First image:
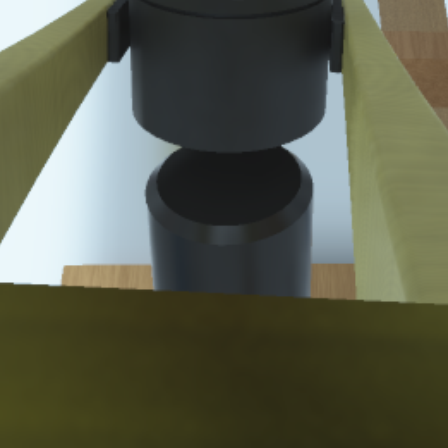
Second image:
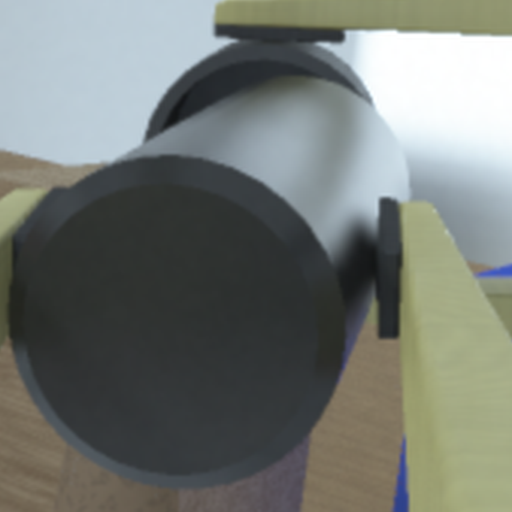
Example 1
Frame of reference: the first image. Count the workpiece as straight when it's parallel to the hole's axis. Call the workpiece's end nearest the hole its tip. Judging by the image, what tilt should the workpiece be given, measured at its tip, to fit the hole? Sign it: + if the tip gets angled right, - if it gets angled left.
2.0°
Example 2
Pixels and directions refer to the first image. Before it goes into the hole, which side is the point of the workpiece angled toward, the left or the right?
It's angled toward the left.
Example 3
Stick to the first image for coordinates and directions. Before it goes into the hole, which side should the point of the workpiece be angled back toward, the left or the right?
It should be angled back toward the right.
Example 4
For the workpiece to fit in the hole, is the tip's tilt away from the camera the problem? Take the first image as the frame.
No
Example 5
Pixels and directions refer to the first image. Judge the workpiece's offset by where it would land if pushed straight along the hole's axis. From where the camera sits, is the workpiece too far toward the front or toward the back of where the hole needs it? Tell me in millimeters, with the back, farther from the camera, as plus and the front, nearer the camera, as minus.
-5.1 mm
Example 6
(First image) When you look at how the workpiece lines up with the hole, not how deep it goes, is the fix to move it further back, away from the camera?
Yes
